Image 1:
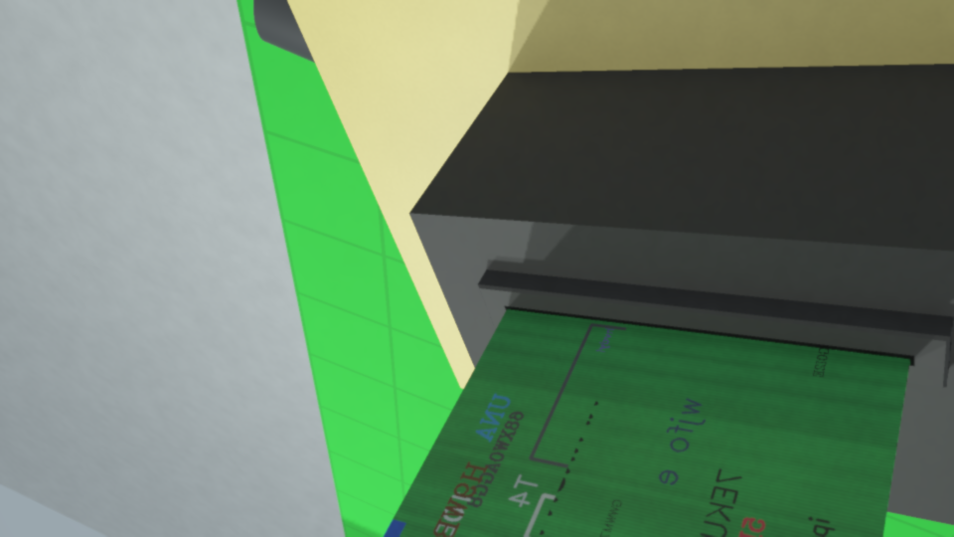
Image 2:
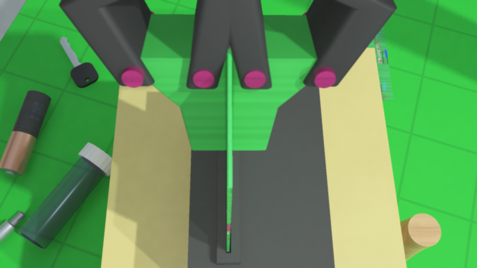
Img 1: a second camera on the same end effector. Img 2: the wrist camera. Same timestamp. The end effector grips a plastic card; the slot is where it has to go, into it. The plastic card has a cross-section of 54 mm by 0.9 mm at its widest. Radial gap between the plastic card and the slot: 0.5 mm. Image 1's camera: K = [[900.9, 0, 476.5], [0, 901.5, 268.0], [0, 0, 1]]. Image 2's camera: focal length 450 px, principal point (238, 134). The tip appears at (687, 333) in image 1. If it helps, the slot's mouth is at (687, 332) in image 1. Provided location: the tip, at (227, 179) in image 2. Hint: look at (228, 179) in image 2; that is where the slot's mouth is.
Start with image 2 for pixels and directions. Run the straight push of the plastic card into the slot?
Yes. It's lined up and straight, so guide it straight in.
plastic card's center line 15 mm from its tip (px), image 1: (654, 421)
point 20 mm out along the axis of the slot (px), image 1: (643, 453)
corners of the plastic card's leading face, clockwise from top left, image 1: (515, 309), (897, 356), (897, 361), (517, 313)
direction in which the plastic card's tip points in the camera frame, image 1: [0.41, -0.68, 0.61]
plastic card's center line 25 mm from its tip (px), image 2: (228, 157)
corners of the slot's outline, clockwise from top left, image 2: (225, 115), (230, 115), (231, 251), (225, 251)
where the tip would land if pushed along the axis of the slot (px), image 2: (227, 179)
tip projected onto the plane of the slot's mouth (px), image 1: (687, 332)
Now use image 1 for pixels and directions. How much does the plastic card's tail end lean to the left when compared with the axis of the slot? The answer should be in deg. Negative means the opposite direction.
0
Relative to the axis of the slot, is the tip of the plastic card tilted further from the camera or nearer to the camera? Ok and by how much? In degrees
0 degrees
